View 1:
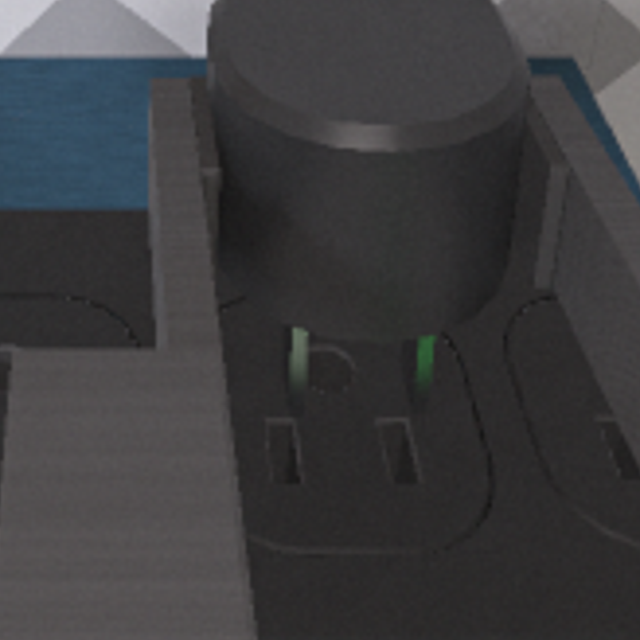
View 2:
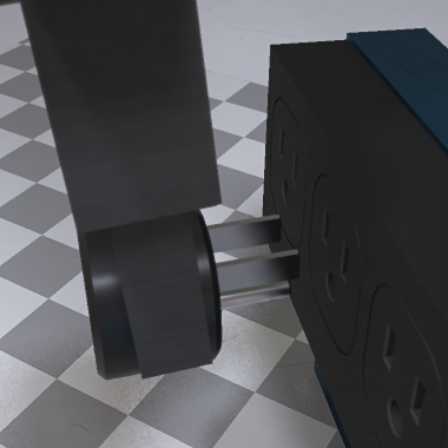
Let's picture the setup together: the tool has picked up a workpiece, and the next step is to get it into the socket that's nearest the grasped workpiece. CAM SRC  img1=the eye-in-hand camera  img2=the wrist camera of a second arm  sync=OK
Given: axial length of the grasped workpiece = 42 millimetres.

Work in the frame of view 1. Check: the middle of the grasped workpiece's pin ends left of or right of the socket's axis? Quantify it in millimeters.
Right, 0.5 mm
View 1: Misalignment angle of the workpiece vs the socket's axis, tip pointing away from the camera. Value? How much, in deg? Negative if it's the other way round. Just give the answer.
-1.6
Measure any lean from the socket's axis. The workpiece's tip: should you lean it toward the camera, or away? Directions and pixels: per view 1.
away
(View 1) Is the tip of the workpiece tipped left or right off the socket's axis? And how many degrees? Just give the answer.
Right, 2.6°
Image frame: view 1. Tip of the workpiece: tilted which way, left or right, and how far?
2.6° to the right
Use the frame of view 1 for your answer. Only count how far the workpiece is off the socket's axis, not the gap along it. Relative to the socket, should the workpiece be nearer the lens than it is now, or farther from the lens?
Farther
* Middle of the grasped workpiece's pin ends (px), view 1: (344, 356)
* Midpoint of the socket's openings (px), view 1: (334, 410)
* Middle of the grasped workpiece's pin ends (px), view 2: (289, 264)
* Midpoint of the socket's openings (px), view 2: (332, 263)
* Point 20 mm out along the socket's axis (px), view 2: (240, 274)
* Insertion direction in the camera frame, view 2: [0.98, -0.09, 0.18]
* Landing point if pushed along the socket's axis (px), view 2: (332, 259)
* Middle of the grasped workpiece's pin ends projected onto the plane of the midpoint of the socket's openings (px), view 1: (337, 416)
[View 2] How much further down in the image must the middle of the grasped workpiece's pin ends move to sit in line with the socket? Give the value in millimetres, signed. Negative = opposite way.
0.8
